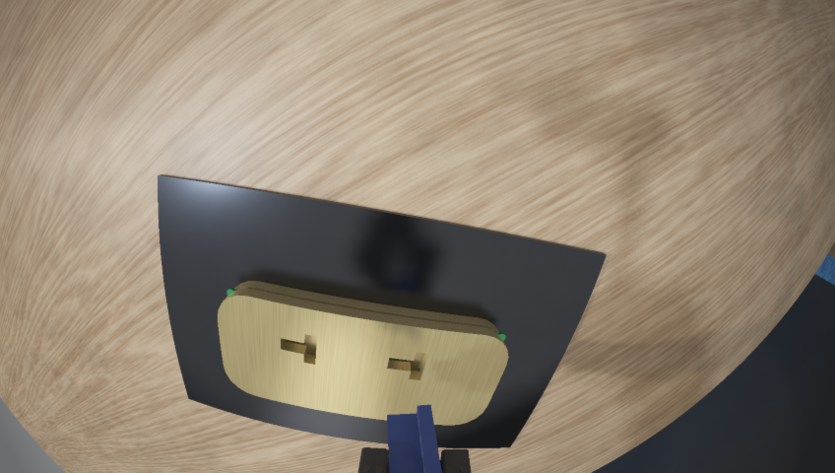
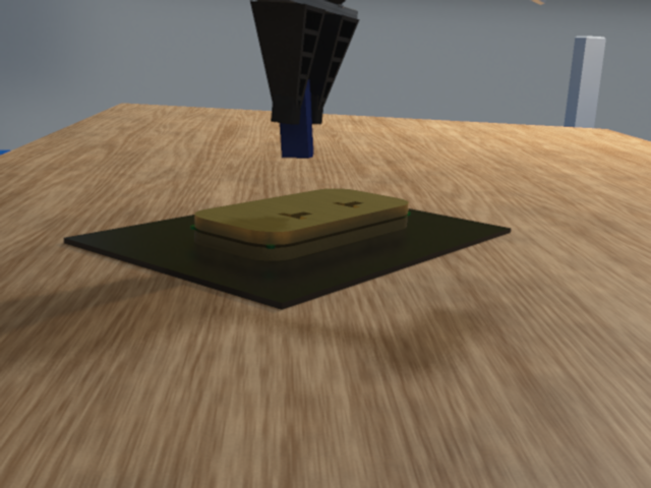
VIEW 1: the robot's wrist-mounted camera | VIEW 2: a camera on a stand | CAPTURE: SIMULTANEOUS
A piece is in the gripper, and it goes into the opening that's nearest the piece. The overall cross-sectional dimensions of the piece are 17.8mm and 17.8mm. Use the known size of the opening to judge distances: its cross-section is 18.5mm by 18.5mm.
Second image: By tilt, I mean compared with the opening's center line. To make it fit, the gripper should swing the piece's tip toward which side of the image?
Left
